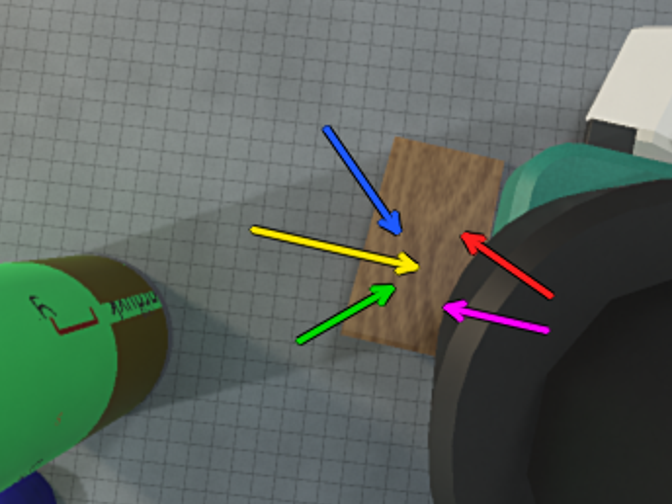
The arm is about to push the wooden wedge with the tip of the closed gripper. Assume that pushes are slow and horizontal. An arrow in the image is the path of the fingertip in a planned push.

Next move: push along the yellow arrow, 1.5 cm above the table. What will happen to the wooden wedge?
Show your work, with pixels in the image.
The push goes from [253, 229] to [415, 266].
In the image, it goes mostly right.
The center of mass is at [421, 268].
The push's line passes through the center of mass.
Pushing right, through the center of mass, slides it with almost no turn.
Answer: It slides along with almost no turn.
